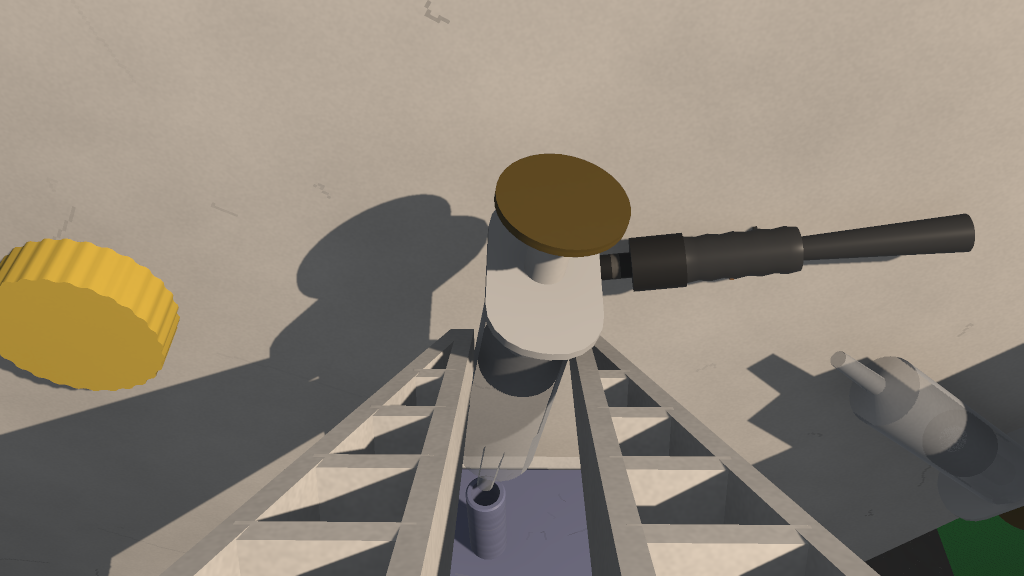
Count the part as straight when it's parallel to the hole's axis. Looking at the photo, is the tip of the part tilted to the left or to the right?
To the left.
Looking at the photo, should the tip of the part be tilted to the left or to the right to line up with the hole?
To the right.
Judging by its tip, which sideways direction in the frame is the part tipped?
Left
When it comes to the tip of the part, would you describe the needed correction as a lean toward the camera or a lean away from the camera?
Toward
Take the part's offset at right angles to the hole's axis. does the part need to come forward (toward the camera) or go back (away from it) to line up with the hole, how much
forward, 1.4 mm
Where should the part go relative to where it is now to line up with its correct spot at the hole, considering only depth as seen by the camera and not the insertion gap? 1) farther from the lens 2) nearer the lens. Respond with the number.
2
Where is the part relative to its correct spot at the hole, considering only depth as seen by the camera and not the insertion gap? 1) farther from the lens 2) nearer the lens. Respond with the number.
1
